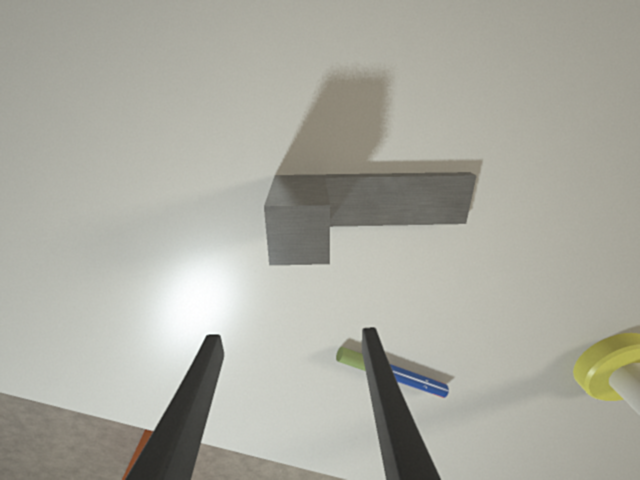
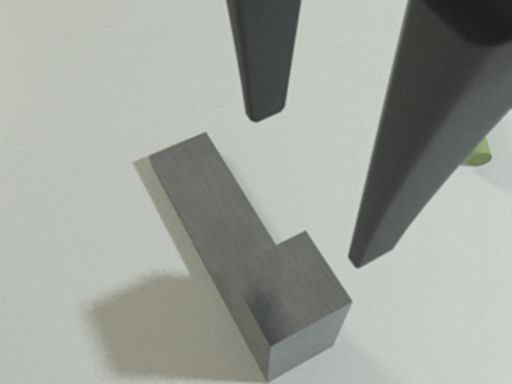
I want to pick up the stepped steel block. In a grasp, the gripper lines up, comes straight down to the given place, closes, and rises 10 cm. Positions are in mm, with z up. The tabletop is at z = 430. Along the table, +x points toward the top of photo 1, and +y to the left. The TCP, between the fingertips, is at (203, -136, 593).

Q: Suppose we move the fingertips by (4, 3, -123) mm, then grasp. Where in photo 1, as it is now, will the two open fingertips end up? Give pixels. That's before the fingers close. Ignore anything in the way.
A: (257, 217) and (333, 215)

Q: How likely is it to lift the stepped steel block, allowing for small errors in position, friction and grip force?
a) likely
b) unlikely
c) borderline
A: a
